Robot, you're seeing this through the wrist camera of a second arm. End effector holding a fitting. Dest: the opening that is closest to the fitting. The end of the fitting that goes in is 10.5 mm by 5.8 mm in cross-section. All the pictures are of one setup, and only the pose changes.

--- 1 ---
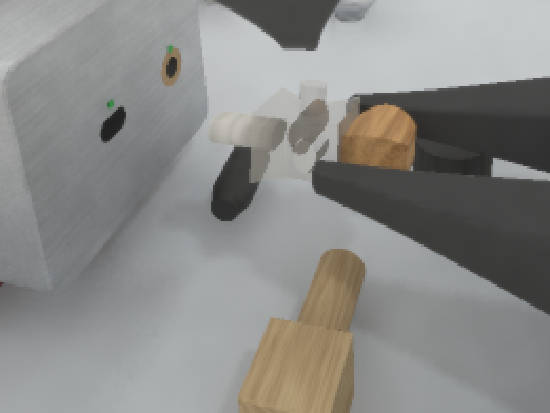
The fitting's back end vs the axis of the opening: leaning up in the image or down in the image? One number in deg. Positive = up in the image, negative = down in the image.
+2
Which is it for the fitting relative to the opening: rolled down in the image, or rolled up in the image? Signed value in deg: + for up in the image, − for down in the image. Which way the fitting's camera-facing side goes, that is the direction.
+15
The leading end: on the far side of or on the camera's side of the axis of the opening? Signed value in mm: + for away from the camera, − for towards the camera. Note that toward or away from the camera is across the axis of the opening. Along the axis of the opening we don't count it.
+2.3
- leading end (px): x=216, y=126
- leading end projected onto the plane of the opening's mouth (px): x=122, y=110
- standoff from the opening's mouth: 25.4 mm

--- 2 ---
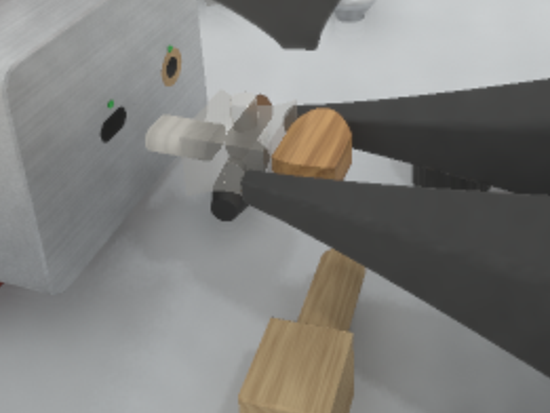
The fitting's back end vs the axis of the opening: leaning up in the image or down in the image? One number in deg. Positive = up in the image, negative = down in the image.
0
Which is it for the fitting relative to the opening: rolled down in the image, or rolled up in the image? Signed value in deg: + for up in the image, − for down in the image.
0
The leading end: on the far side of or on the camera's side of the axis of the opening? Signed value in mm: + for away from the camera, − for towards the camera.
0.0
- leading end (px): x=156, y=132
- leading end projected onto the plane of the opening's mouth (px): x=113, y=124
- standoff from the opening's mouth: 11.6 mm

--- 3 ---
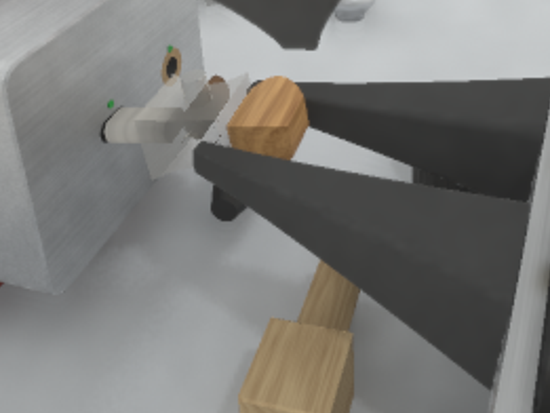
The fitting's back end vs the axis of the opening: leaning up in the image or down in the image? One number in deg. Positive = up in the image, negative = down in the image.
+8
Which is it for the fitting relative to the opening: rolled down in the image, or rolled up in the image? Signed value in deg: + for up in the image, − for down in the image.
0
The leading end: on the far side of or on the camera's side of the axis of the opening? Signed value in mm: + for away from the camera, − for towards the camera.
0.0
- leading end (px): x=116, y=124
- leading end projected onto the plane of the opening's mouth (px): x=113, y=124
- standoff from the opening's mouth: 0.7 mm

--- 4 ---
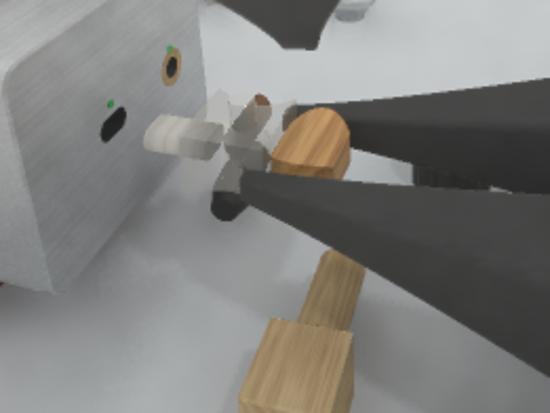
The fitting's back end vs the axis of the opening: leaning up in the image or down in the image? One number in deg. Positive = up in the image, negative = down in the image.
0
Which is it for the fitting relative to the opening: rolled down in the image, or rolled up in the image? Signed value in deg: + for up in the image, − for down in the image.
0
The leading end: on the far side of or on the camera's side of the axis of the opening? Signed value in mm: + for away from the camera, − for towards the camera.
0.0
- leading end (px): x=155, y=131
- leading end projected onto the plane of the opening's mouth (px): x=113, y=124
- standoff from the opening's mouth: 11.2 mm
